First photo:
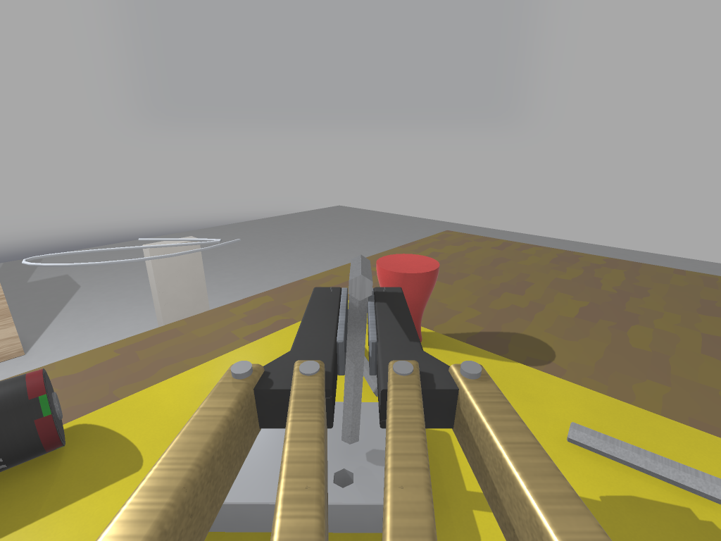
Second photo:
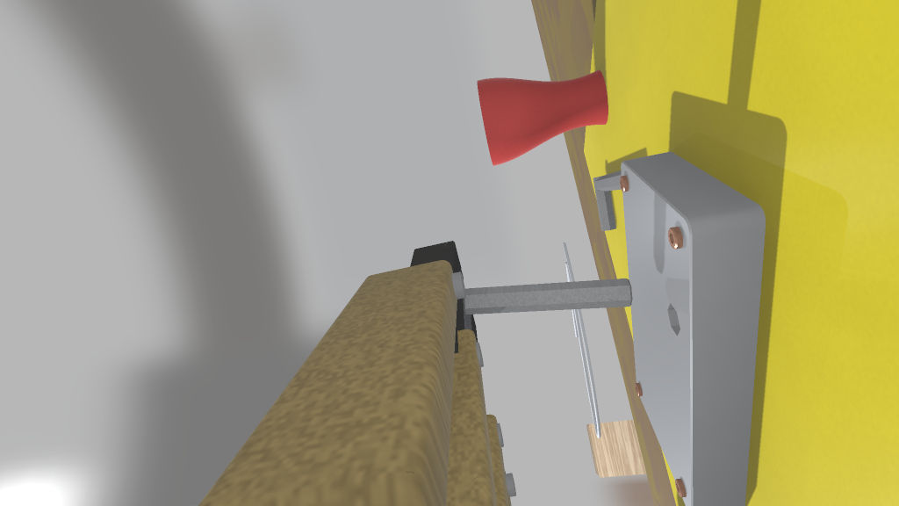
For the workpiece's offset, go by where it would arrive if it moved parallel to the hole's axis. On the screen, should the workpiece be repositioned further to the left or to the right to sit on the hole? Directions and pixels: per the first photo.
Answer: It should be repositioned further to the left.
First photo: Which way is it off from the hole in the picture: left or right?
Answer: Right
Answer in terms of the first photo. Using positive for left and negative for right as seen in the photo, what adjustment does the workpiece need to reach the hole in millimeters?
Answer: +3 mm
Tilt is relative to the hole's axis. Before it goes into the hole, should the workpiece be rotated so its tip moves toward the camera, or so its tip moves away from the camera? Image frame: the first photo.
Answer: It should be rotated so its tip moves away from the camera.
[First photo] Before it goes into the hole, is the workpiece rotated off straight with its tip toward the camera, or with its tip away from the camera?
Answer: It's rotated with its tip toward the camera.
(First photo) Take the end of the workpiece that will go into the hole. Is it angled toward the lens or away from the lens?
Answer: Toward the lens
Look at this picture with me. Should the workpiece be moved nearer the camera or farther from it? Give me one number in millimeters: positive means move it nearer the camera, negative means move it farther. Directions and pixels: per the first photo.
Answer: +11 mm
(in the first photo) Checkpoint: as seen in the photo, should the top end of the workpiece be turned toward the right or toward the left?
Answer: left
